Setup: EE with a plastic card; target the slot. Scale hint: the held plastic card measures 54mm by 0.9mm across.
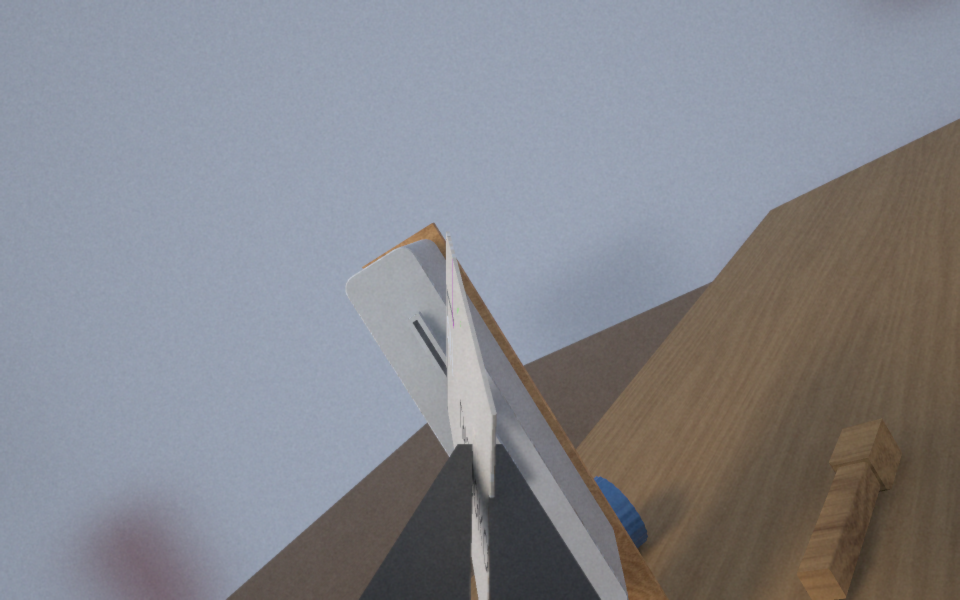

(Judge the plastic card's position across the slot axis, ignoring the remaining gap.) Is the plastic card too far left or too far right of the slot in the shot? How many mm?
Left, 3 mm
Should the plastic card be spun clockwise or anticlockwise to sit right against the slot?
anticlockwise
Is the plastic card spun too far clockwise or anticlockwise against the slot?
clockwise
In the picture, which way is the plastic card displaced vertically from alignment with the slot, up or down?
Up
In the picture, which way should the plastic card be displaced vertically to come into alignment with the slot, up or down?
Down
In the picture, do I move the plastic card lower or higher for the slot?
Move it lower in the picture.
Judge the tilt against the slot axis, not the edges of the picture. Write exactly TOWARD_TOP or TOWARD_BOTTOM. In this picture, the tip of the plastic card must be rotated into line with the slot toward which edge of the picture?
TOWARD_BOTTOM
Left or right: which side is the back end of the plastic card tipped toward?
Right
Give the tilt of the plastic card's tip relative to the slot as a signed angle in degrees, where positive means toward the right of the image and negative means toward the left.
-11°
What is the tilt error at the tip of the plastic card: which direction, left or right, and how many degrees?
Left, 11°
